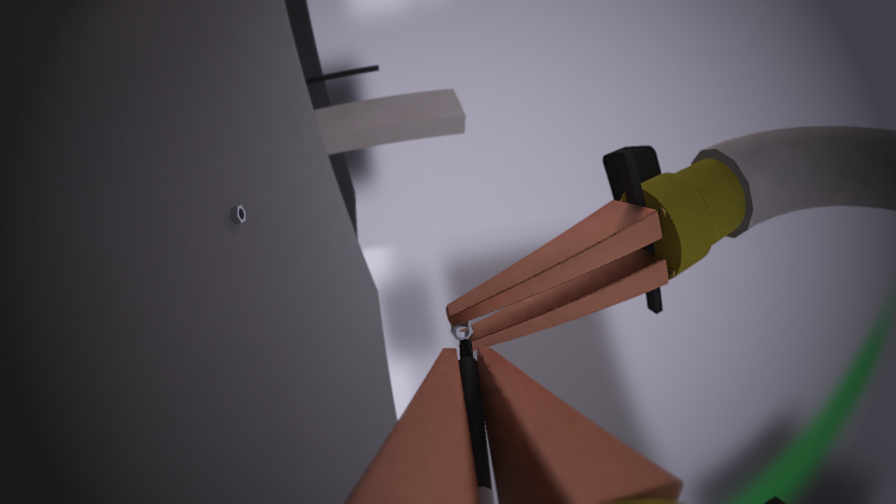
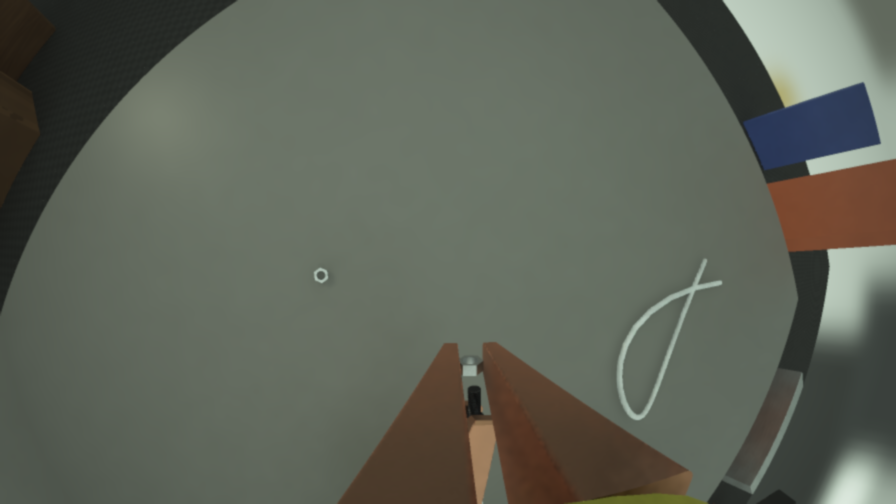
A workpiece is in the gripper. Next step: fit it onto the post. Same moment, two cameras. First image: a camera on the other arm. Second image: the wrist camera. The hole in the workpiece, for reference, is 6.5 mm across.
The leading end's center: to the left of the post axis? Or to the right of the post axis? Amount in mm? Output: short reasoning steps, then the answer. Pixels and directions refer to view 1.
Leading end at (462, 332), post at (465, 344)
Gap along the axis ≈ 8.7 mm
Pushed straight on, it lands at (463, 342)
Its miss has a component of 2.2 px left
Scale that way ≈ 2.19 px/mm
Offset = 2.2 / 2.19 = 1.0 mm
=> left, 1.0 mm
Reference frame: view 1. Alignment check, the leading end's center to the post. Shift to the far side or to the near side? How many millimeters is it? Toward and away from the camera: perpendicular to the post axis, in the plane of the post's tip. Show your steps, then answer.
View 1: leading end at (462, 332), post at (465, 344)
View 2: leading end at (470, 370), post at (474, 388)
Let g be the gap along the axis, d the offset away from view 1's camera, and s the offset to the right in view 1
s ≈ -1.0 mm
In view 1 it looks 5.9 mm out along the axis: 0.58 g - 0.82 d = 5.9
In view 2 it looks 7.6 mm out along the axis: 0.85 g + 0.2 d - 0.49 s = 7.6
Solving: g = 8.6 mm, d = -1.1 mm
=> far side, 1.1 mm
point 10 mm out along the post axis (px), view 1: (464, 332)
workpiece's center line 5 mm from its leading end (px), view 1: (462, 326)
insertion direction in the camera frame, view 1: [0.00, 0.33, -0.94]
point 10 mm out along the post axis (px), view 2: (473, 368)
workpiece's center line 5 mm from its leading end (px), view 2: (470, 360)
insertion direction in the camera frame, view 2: [0.04, 0.99, 0.14]
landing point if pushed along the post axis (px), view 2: (470, 387)
